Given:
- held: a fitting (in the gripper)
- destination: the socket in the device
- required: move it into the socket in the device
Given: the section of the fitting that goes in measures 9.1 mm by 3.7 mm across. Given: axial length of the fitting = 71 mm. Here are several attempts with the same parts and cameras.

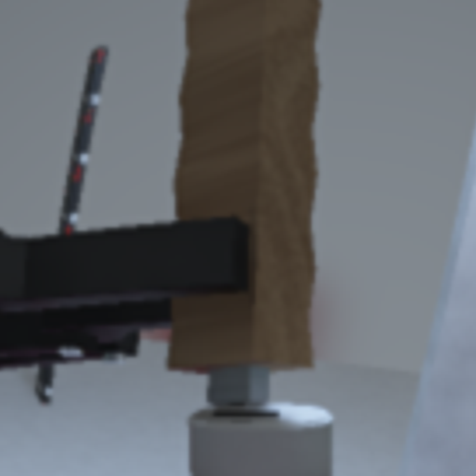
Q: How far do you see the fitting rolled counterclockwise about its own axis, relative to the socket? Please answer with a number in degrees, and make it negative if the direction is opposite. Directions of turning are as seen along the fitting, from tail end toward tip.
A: -40.7

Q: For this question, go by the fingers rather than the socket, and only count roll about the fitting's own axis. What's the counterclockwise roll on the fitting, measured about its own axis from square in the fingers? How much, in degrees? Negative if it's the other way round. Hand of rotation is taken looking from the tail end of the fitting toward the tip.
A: -22.7

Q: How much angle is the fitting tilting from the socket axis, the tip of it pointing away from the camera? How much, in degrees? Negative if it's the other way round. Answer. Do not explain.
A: -14.9

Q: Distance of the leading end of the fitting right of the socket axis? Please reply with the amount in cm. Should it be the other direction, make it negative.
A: -0.12

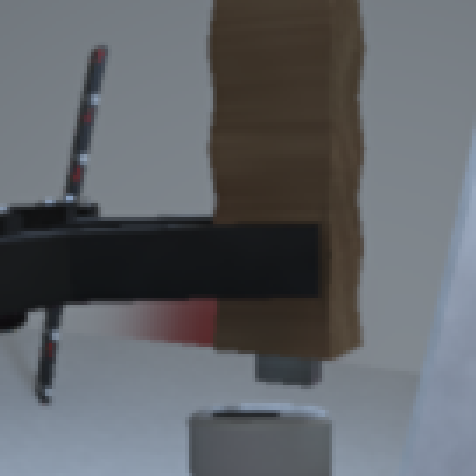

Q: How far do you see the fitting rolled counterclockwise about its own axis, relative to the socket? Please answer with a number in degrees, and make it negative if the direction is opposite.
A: -23.3

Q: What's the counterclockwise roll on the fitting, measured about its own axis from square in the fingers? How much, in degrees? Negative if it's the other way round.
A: -23.3

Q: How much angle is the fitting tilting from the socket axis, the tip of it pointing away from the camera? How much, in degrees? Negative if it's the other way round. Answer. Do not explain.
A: 4.8

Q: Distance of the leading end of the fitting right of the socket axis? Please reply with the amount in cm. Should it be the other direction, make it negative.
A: 0.63

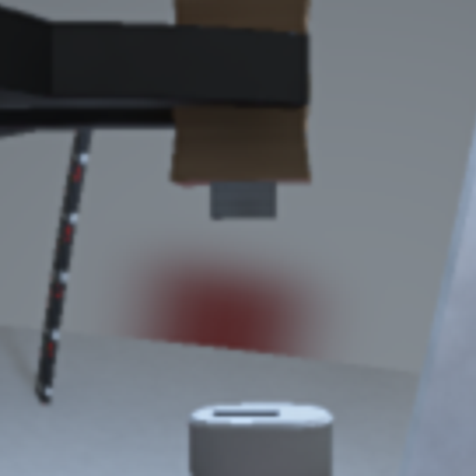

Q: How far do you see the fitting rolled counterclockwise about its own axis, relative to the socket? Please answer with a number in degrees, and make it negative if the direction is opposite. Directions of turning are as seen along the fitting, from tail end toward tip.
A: 0.0

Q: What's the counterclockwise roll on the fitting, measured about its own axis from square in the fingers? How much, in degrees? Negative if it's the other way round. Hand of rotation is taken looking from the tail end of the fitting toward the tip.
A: -22.0

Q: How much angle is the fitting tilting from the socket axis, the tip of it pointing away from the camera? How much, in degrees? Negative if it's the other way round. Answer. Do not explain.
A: 0.1

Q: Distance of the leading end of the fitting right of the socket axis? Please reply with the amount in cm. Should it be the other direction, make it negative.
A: 0.00

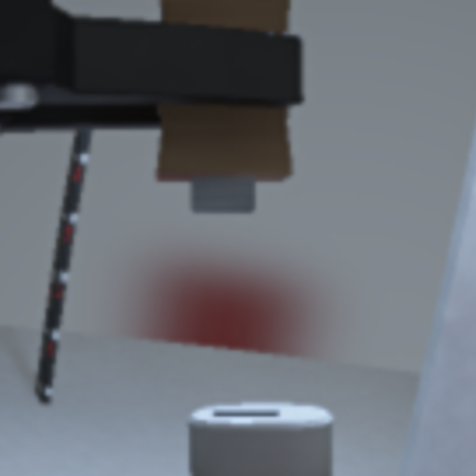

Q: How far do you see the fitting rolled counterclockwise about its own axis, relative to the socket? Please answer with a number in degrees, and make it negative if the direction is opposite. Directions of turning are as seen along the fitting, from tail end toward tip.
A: 10.2

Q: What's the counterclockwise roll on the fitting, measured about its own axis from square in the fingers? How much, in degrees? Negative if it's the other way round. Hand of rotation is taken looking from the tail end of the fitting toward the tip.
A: -24.4

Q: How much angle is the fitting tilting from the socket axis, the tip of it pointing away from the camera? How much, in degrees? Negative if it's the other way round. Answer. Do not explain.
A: -2.0

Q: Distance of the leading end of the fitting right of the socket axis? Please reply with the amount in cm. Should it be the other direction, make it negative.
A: -0.30

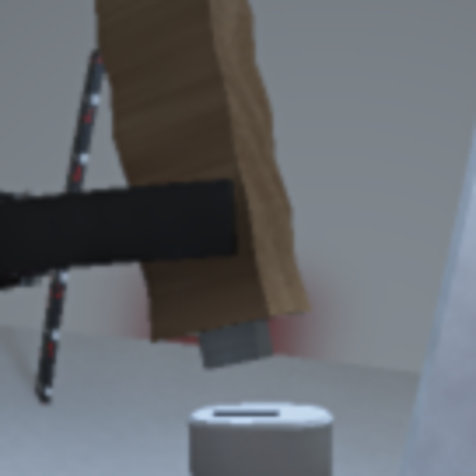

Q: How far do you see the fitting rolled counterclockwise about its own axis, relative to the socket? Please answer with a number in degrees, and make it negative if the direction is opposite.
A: -24.2

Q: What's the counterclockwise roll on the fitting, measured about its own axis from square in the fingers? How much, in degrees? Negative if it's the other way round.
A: -20.2

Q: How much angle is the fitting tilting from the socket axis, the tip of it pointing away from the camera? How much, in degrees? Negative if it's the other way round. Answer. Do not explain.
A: -6.9

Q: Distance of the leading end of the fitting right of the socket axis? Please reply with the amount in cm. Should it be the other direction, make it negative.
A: -0.08

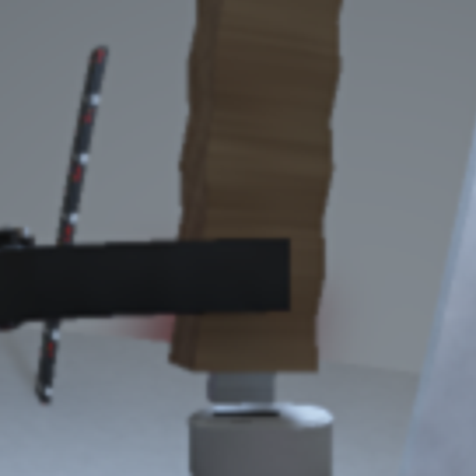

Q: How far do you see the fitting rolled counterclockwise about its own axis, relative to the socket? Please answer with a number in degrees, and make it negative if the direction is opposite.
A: 27.5

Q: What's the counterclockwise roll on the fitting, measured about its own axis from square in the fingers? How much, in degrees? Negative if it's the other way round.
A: 19.0

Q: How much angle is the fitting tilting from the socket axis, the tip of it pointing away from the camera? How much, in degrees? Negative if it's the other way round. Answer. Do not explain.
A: -1.0

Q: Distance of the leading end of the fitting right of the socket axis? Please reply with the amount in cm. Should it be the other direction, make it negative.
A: -0.08

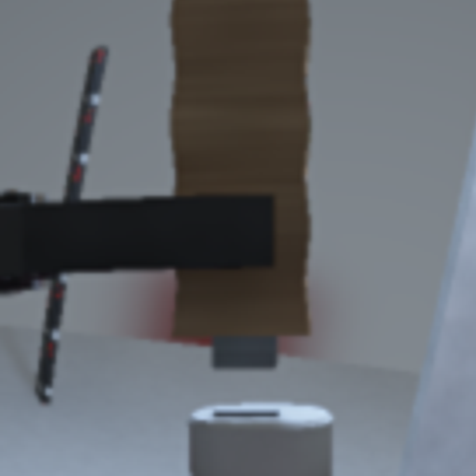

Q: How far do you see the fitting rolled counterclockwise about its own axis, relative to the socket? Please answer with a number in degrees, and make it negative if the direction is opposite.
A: 0.0

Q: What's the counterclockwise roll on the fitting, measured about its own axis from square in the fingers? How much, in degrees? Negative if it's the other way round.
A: 0.0

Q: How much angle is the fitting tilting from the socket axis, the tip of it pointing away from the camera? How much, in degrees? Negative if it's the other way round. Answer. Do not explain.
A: 0.0

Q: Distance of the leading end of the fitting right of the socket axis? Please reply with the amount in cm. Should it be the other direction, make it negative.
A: 0.00

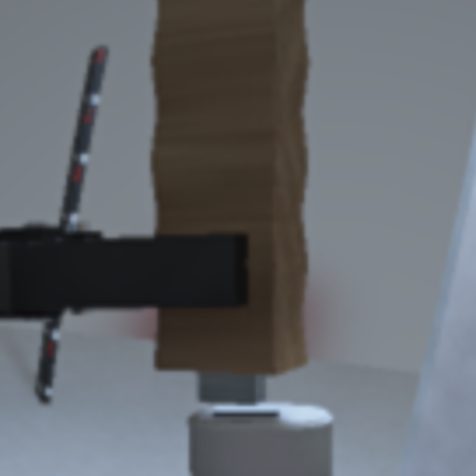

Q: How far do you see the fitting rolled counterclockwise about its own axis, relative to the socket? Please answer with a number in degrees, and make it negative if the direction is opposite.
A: -19.4

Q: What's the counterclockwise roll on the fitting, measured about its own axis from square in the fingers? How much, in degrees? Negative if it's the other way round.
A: -5.9

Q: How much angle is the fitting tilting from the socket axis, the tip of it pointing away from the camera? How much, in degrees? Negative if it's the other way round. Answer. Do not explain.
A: 0.1

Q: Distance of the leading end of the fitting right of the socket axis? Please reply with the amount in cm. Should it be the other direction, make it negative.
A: -0.20
